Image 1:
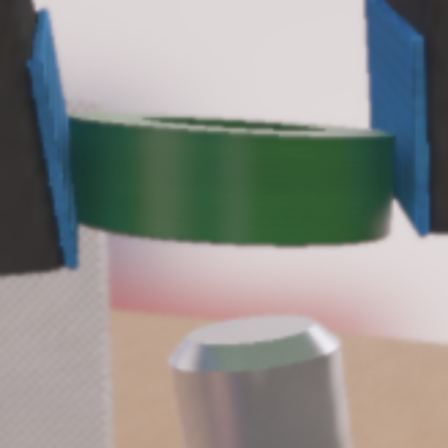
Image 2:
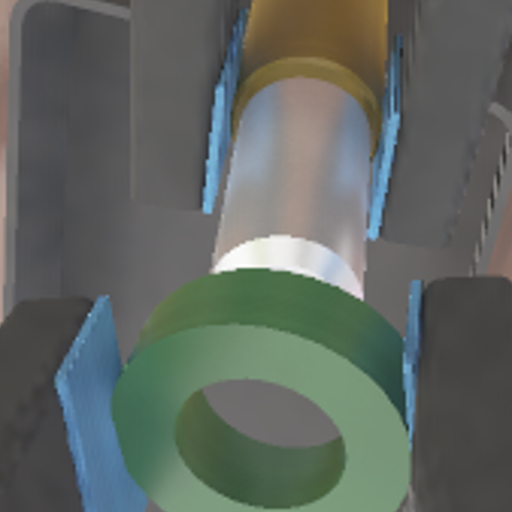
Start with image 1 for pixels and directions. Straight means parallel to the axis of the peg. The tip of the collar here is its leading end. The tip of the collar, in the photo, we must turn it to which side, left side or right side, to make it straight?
right

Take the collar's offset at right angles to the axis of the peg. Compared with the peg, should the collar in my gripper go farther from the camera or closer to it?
It should go closer to the camera.

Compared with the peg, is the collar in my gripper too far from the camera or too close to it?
It's too far from the camera.
